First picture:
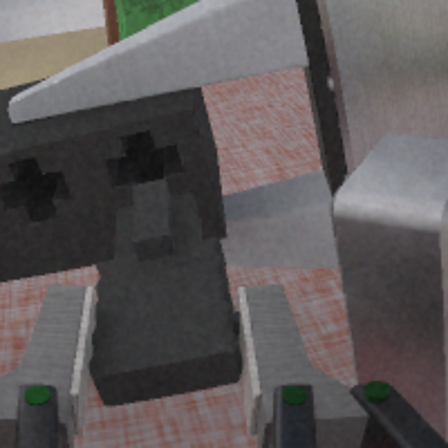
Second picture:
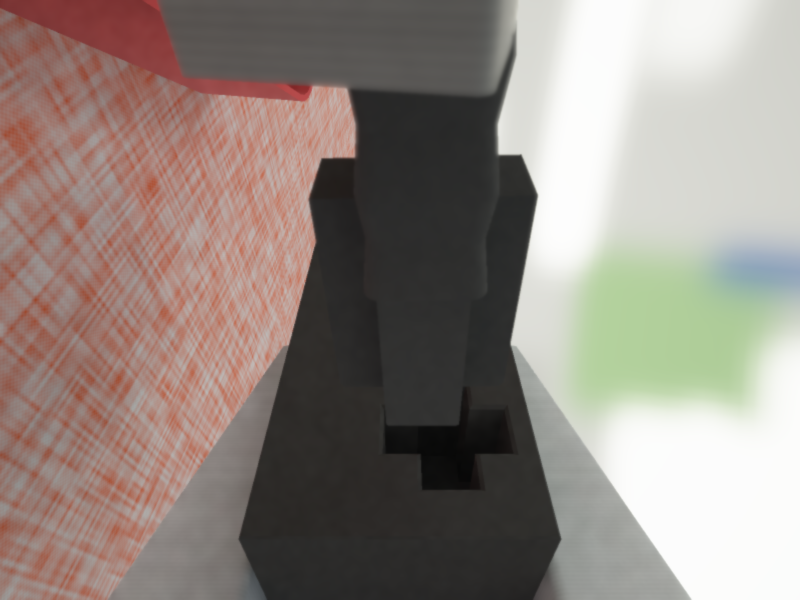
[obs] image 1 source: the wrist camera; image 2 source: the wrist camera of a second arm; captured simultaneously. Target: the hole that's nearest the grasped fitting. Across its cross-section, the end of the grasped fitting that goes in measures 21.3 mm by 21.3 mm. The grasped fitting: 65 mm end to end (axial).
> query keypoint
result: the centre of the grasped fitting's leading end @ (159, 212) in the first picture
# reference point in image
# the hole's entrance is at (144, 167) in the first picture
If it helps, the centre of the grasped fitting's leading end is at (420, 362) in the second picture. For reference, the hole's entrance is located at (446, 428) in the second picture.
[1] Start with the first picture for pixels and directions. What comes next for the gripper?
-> Swing the grasped fitting's back end 3° left, pivoting on its tip. Move the grasped fitting 5 mm left and 4 mm to the near side. Then push it straight in.
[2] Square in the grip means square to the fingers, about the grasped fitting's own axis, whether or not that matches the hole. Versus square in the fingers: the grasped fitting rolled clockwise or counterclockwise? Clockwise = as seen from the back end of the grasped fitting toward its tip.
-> Counterclockwise
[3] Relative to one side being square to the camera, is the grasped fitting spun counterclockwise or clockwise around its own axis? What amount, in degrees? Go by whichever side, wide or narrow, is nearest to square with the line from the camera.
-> Counterclockwise, 12°
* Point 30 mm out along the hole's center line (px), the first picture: (140, 219)
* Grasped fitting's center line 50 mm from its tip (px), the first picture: (164, 333)
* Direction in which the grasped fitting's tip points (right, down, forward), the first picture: [-0.03, -0.39, 0.92]
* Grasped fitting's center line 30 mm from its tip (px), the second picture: (421, 158)
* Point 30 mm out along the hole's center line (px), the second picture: (460, 290)
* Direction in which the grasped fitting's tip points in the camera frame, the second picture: [0.03, 0.75, 0.66]
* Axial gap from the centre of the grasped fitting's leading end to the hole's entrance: 20 mm
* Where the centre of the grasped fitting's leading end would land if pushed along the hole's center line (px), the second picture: (417, 446)
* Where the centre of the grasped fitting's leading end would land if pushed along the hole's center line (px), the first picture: (160, 179)
